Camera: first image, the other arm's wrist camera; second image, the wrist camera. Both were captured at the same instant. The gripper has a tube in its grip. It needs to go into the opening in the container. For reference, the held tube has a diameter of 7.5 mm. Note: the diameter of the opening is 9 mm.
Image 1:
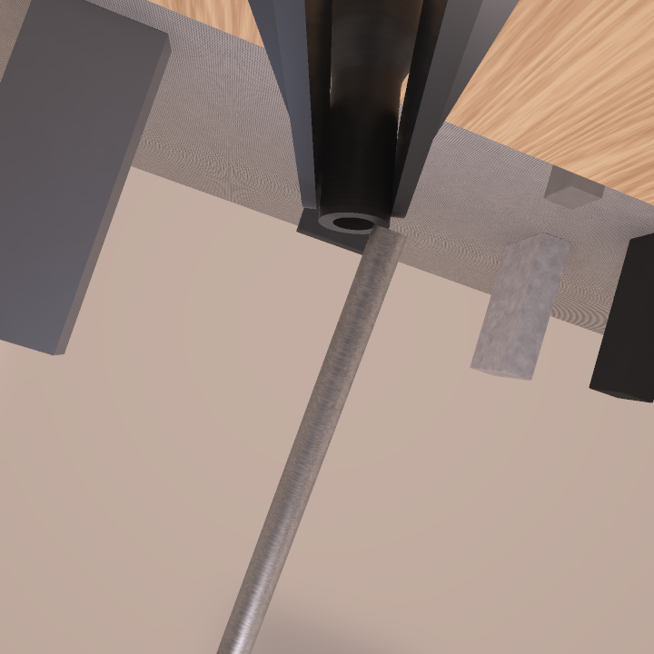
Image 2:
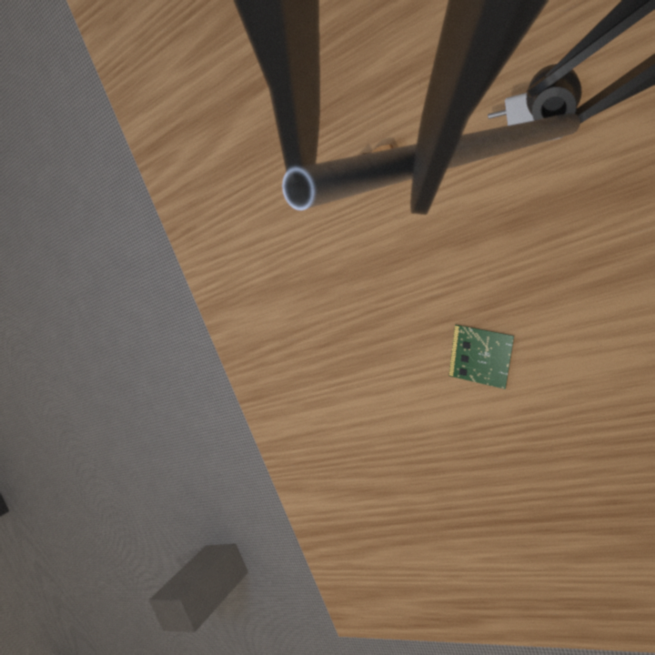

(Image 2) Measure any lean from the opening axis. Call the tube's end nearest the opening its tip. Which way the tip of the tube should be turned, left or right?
It should be turned to the left.
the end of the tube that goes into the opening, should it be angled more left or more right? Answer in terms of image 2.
left
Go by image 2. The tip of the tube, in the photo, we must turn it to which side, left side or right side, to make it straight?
left
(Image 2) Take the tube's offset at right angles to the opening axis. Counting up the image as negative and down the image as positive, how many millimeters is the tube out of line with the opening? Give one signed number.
+4.7 mm
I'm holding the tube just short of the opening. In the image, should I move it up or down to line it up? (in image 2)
up
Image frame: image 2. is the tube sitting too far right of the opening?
yes
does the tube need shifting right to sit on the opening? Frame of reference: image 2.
no
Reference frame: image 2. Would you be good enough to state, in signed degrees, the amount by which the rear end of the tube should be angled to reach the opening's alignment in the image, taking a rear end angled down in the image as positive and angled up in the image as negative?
+3°
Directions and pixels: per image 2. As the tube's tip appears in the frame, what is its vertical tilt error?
Tip tilted down
